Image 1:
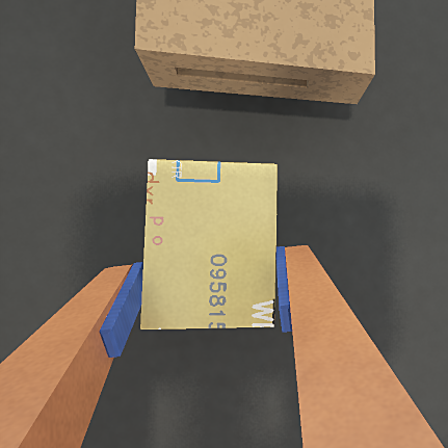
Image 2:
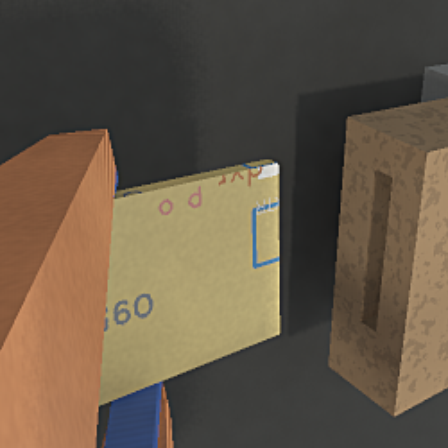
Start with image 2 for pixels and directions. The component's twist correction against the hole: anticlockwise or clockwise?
The twist correction is clockwise.
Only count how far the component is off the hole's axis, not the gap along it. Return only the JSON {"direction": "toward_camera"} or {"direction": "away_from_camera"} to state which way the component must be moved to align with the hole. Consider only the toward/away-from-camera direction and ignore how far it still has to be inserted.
{"direction": "away_from_camera"}
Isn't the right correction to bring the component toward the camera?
No
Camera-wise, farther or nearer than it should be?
Nearer
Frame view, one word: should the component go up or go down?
down
